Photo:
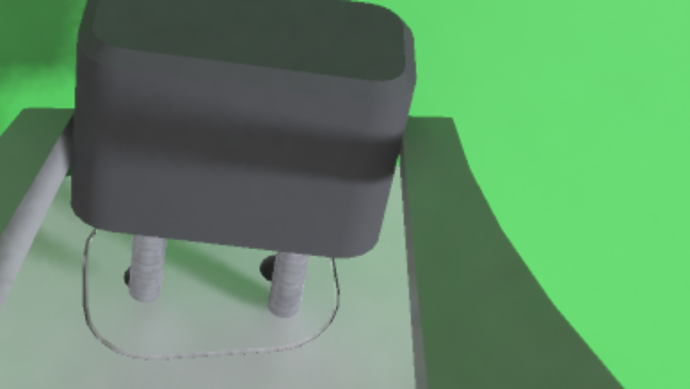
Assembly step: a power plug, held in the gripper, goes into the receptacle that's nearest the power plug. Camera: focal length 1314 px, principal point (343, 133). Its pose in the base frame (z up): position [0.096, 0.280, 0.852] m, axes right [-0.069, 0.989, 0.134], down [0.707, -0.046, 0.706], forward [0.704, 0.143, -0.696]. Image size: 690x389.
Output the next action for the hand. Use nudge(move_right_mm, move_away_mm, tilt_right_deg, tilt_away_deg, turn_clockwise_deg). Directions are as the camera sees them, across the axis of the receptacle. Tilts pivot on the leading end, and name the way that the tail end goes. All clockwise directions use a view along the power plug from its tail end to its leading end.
nudge(-0.4, 6.0, -6, -6, -9)
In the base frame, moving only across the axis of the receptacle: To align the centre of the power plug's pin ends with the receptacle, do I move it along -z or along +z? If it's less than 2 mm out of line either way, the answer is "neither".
-z
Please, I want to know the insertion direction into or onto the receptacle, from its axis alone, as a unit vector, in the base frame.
[1.00, 0.00, 0.00]
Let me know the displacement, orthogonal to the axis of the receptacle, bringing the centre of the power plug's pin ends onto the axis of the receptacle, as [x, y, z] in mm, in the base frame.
[0.0, -0.1, -6.0]
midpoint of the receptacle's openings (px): (210, 272)
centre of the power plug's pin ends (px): (214, 301)
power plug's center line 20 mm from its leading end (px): (229, 192)
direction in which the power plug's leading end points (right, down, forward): [-0.16, 0.77, 0.62]
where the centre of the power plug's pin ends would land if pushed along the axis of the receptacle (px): (214, 306)
